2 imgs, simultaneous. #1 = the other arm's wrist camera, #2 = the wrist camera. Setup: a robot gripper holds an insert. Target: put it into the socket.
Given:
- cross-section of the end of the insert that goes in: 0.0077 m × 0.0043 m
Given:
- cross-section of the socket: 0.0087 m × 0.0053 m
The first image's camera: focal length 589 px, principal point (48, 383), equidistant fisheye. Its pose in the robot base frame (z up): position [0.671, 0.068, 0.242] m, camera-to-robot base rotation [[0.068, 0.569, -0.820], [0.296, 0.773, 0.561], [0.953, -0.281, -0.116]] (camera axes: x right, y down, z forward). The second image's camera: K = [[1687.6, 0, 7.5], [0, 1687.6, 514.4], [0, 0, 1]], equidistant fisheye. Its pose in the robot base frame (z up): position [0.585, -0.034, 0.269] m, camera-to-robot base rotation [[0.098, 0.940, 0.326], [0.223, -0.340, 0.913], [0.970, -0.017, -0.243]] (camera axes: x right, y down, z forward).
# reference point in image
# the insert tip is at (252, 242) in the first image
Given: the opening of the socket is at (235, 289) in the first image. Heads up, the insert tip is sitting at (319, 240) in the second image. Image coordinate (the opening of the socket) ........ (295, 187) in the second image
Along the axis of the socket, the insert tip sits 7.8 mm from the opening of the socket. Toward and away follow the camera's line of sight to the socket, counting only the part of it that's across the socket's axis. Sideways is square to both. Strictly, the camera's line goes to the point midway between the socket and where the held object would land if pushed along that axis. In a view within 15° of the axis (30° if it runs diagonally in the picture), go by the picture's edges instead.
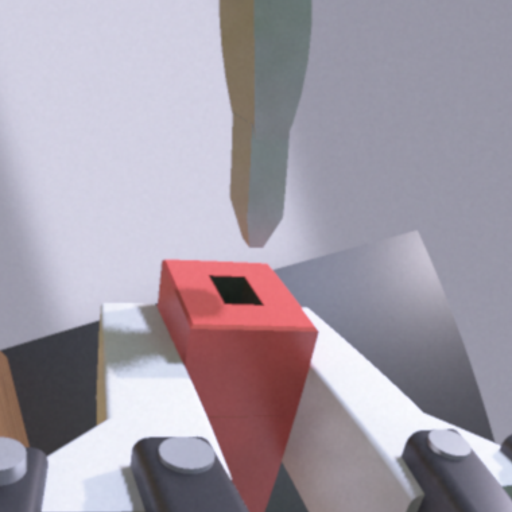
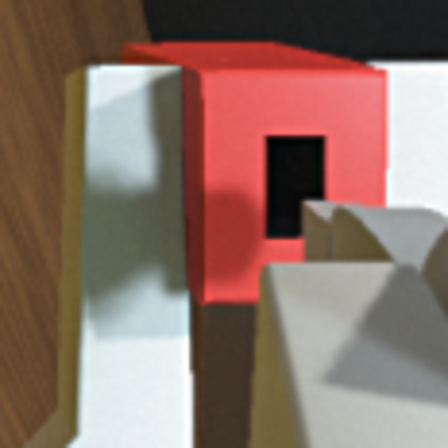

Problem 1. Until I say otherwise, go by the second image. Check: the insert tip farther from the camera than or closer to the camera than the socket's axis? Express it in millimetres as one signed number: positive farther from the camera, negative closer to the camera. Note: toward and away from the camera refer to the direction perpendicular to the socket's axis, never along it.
+1.8
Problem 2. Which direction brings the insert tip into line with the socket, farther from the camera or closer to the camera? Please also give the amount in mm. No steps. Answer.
1.8 mm closer
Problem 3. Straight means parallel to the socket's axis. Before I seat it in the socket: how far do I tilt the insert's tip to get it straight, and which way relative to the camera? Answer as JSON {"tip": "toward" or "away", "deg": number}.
{"tip": "toward", "deg": 3}
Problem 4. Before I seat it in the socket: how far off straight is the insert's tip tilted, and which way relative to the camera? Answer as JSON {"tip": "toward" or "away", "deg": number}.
{"tip": "away", "deg": 3}
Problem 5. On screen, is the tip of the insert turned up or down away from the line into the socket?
up
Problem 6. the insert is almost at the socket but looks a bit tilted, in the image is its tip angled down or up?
its tip is angled up.
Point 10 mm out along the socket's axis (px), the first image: (246, 216)
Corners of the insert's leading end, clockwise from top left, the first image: (242, 237), (255, 237), (263, 247), (249, 247)
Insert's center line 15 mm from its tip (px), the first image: (260, 118)
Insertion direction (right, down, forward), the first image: [0.00, 0.82, 0.57]
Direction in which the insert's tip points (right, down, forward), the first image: [0.07, 0.81, 0.58]
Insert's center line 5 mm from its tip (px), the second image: (331, 252)
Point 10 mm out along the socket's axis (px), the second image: (325, 204)
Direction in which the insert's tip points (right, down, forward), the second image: [0.00, -0.33, 0.94]
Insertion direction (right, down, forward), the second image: [-0.07, -0.32, 0.94]
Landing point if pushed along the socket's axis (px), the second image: (296, 225)
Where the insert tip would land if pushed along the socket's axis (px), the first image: (242, 301)
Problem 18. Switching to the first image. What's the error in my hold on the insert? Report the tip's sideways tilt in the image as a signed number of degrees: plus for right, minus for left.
4°
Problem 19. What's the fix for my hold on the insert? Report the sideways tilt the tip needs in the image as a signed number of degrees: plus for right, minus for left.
-4°
